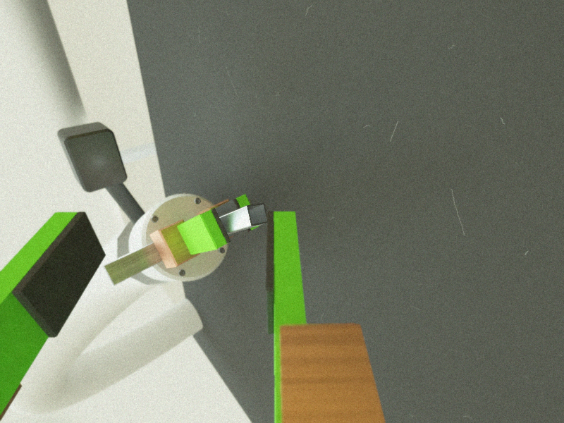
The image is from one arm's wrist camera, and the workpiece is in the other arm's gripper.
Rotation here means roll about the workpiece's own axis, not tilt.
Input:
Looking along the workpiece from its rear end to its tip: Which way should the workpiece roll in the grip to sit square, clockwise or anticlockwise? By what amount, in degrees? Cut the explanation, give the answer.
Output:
Clockwise, 15 degrees

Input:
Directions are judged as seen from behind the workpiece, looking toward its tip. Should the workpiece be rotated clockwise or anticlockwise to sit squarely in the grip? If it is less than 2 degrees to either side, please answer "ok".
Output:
Clockwise

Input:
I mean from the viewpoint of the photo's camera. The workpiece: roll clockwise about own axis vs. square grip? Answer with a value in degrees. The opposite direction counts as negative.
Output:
15
